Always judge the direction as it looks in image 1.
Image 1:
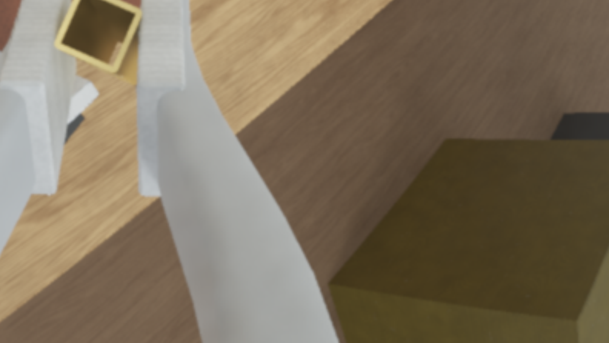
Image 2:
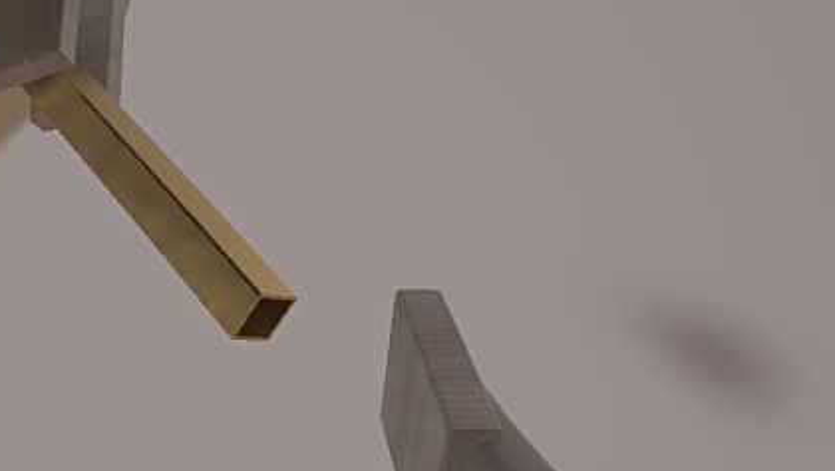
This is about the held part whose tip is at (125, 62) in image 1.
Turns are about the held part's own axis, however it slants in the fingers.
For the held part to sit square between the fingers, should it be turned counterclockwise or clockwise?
Counterclockwise

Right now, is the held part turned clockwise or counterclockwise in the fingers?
Clockwise
